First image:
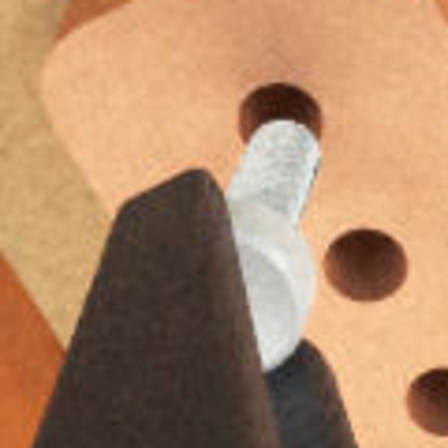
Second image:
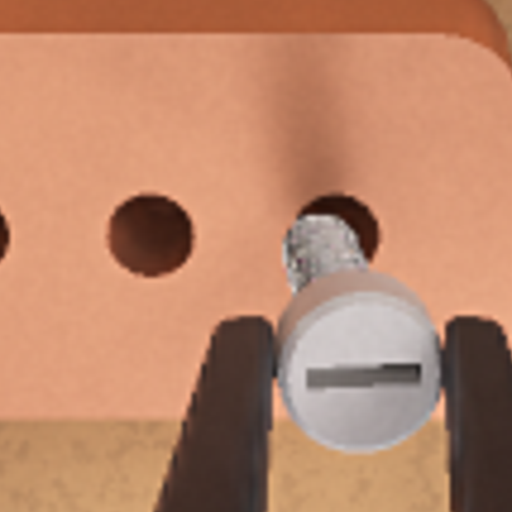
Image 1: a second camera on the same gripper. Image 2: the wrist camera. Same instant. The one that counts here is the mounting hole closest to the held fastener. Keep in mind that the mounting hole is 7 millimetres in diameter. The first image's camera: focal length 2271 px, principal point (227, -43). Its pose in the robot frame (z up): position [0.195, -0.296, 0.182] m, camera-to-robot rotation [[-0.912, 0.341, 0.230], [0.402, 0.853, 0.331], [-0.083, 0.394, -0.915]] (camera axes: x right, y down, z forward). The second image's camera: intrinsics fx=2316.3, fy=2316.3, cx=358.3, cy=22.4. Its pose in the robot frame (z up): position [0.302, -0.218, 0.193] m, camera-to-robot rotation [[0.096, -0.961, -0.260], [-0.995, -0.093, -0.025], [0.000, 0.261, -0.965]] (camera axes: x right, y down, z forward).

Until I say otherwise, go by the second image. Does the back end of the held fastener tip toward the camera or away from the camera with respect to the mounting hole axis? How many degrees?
Toward, 2.6 degrees
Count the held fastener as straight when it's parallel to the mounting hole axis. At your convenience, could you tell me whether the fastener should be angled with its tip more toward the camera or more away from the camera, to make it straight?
Toward
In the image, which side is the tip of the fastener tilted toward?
Left
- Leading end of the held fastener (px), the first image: (284, 154)
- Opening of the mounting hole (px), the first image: (280, 122)
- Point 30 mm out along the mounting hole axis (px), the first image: (252, 327)
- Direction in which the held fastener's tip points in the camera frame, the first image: [0.18, -0.30, 0.94]
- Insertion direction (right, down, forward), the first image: [0.08, -0.39, 0.92]
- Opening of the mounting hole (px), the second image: (336, 236)
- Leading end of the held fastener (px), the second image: (318, 248)
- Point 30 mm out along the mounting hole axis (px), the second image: (331, 393)
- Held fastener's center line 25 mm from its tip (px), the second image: (360, 365)
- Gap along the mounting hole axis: 3.1 mm
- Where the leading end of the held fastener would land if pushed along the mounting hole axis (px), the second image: (319, 235)
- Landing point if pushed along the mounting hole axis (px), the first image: (287, 136)
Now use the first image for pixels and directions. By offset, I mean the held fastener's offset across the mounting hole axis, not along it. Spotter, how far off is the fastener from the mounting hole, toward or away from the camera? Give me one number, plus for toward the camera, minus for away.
-1.1 mm
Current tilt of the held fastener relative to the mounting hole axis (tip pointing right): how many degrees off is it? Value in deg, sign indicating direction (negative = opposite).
6.2
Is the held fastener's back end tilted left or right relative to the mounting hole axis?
Left
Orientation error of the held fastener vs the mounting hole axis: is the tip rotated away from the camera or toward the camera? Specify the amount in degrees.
Away, 4.7 degrees
